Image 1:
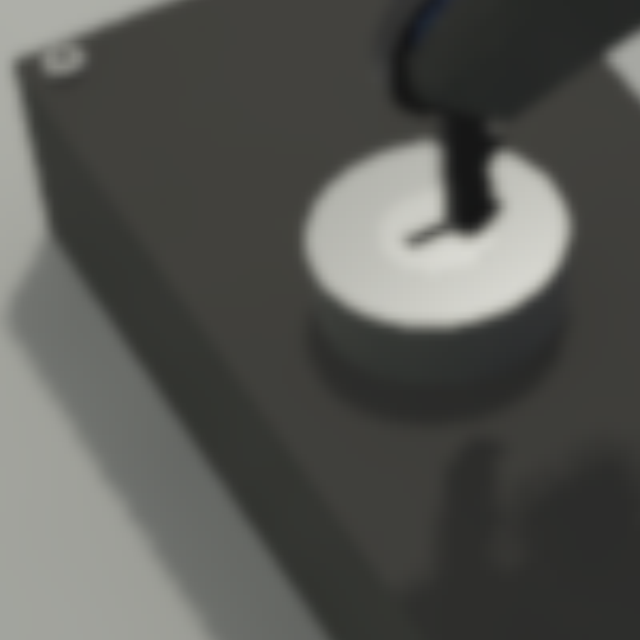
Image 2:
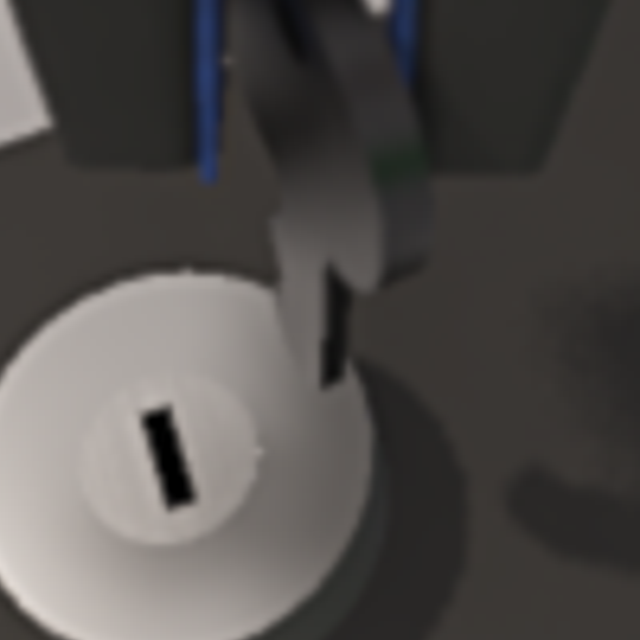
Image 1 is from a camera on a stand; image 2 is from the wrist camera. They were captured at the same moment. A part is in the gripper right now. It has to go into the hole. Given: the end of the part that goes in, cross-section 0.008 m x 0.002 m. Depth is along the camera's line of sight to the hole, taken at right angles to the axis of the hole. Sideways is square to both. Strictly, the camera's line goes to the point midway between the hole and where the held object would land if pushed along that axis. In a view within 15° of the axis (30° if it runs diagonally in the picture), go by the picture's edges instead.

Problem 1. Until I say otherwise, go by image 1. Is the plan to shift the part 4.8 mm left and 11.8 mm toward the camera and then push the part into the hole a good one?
Not yet. That move goes the wrong way. Swing the part's upper end 9° away from the camera, pivoting on its tip. Roll it 9° clockwise, as seen from its upper end. Shift the part 4.8 mm left and 11.8 mm away from the camera. Then slide it straight in.
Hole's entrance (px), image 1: [436, 231]
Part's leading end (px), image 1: [477, 230]
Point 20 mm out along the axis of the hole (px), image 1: [425, 108]
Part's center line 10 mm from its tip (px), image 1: [473, 177]
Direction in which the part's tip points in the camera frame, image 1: [0.02, 0.57, 0.82]
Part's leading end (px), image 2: [306, 354]
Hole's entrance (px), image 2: [168, 457]
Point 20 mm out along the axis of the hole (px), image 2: [103, 352]
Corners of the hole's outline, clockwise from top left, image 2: [138, 414], [170, 403], [199, 502], [166, 512]
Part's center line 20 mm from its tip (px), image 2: [309, 228]
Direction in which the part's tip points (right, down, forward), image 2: [0.02, 0.38, 0.92]
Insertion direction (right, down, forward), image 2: [0.18, 0.40, 0.90]
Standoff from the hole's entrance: 11.0 mm
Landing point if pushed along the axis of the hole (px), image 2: [328, 412]
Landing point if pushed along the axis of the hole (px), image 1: [482, 296]

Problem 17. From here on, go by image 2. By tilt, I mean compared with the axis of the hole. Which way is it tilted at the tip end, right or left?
left
